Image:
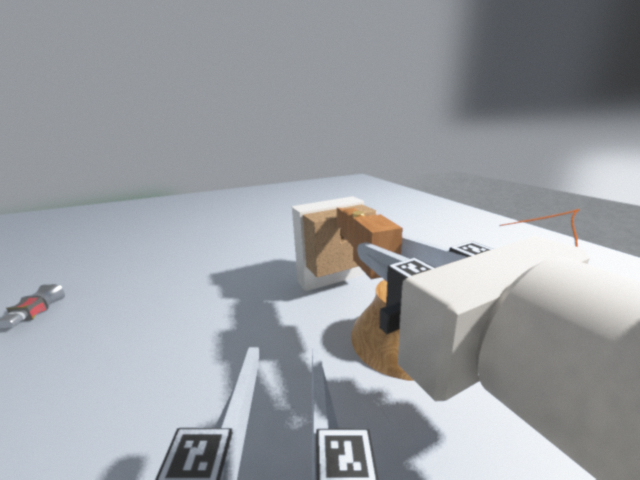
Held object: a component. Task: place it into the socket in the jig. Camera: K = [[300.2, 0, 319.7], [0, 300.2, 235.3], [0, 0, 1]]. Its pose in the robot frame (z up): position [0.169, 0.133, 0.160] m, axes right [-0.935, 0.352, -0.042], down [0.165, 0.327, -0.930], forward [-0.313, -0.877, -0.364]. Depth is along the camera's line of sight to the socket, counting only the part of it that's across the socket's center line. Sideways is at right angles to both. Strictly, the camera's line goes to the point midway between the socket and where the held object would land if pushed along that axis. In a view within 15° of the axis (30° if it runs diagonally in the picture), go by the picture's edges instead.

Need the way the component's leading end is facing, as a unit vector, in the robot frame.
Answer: [-0.07, -1.00, 0.02]

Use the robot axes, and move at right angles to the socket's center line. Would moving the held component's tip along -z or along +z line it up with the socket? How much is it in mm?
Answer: -z, 16.6 mm

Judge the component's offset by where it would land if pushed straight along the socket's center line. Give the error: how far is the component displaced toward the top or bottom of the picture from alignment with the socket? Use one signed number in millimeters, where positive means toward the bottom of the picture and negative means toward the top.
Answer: -10.6 mm

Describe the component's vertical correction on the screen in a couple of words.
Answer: Move it down

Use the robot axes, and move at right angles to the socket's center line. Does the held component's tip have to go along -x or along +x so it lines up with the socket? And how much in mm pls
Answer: -x, 4.6 mm

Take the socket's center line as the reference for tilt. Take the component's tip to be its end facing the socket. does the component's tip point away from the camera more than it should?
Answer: yes

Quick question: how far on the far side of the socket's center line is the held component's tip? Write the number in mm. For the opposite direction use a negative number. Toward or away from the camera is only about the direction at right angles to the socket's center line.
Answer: -13.5

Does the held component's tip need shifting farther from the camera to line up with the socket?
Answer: yes

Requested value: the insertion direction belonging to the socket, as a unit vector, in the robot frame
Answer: [0.07, -1.00, 0.00]

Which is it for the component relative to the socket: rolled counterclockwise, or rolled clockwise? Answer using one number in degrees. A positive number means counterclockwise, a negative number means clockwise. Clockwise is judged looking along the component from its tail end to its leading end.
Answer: 0

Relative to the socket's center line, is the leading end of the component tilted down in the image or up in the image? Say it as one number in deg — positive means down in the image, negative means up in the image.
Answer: -6

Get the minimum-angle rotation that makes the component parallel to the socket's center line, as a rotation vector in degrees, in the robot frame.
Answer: [1, 0, 8]
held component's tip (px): (341, 215)
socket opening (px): (345, 232)
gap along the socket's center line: 0.9 mm
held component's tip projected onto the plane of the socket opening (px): (340, 215)
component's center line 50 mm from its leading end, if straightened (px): (374, 233)
